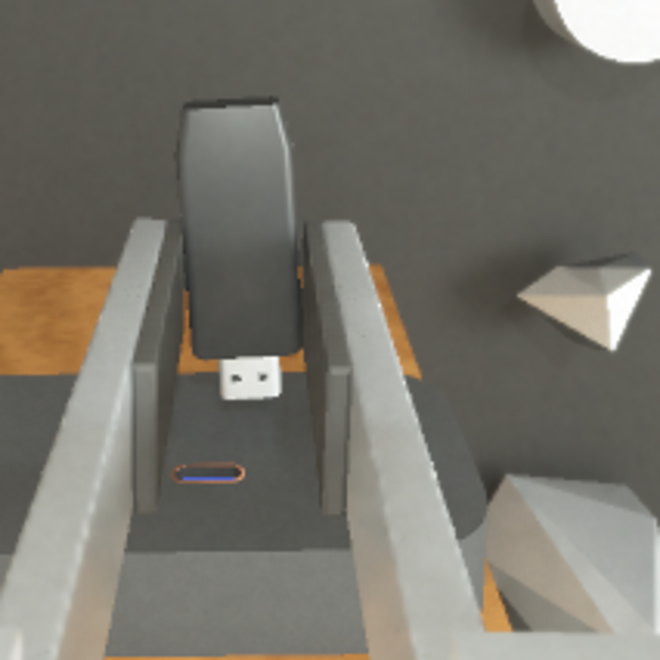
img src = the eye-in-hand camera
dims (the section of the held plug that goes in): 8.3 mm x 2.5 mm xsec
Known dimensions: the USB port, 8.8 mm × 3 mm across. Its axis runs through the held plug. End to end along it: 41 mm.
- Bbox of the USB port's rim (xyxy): [175, 466, 240, 480]
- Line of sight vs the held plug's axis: 59.1°
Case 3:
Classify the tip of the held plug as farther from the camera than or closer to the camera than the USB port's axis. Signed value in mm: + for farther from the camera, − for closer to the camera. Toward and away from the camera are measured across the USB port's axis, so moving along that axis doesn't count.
+6
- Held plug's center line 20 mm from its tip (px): [241, 258]
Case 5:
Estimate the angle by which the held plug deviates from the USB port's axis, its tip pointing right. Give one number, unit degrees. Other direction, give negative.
+3.0
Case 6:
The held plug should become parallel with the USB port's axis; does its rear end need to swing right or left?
Right
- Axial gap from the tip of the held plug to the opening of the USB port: 8 mm
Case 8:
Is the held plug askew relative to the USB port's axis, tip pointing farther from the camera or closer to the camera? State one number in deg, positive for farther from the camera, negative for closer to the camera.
+0.3
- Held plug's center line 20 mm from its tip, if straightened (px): [249, 258]
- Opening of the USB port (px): [207, 473]
